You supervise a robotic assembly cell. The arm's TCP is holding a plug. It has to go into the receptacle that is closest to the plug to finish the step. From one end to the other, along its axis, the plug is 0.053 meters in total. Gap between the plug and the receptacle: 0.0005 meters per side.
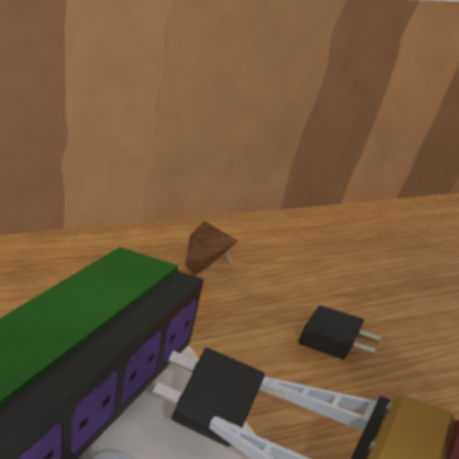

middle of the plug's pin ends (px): (162, 371)
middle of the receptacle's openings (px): (142, 367)
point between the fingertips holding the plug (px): (231, 399)
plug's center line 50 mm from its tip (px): (242, 408)
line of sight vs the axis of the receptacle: 71°
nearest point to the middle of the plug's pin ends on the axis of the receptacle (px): (161, 375)
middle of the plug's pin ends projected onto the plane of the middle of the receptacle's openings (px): (142, 363)

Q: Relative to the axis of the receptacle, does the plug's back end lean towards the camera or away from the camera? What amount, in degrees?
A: away, 13°

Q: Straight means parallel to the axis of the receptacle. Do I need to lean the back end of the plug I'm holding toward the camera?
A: Yes.

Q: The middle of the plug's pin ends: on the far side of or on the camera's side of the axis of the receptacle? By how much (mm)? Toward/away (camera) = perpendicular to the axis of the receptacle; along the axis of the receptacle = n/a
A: Hard to tell from this view: somewhere between 5 mm to the camera's side and 6 mm to the far side. I'd look again from closer, or from another side.

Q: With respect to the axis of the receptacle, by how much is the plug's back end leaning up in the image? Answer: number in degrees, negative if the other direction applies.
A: -1

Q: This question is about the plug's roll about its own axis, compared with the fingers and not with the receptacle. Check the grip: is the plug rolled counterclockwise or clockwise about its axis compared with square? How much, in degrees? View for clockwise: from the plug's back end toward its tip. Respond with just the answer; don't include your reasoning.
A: counterclockwise, 29°

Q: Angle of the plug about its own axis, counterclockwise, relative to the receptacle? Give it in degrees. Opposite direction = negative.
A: 31
